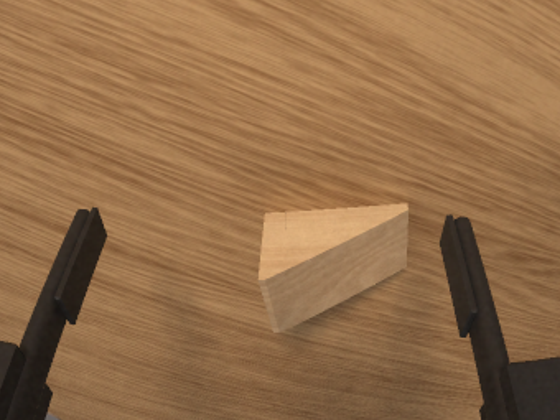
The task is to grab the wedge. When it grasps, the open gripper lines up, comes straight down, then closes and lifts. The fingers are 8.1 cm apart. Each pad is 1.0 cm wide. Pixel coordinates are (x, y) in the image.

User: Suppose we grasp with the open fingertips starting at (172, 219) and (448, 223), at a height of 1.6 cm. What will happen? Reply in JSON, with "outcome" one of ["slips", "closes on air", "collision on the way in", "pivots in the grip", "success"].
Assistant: {"outcome": "closes on air"}
